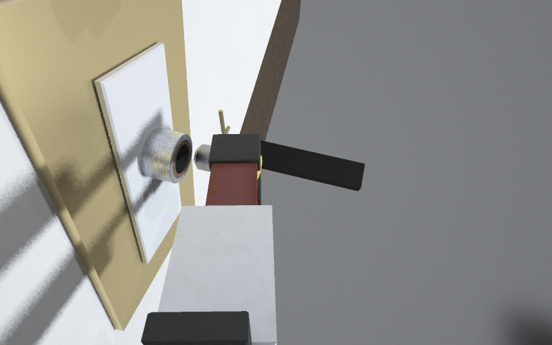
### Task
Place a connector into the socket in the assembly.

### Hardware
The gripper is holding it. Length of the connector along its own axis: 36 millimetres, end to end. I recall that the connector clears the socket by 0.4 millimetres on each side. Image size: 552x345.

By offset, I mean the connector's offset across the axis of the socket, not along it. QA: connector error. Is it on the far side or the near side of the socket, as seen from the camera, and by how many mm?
Far side, 16.7 mm

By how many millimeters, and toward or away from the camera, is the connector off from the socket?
16.7 mm away from the camera.

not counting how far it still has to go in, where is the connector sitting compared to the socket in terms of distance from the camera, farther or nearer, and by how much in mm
farther, 16.7 mm

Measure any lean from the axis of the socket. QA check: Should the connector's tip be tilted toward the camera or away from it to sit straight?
The tip should be tilted 5° toward the camera.

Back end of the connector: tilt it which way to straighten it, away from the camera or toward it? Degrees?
Away from the camera, 5°

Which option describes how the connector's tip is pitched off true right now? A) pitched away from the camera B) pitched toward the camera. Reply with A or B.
A

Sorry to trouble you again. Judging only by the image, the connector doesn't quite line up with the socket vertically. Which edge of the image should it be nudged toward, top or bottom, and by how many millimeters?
Bottom, 3.5 mm

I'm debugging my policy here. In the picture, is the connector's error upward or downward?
Upward
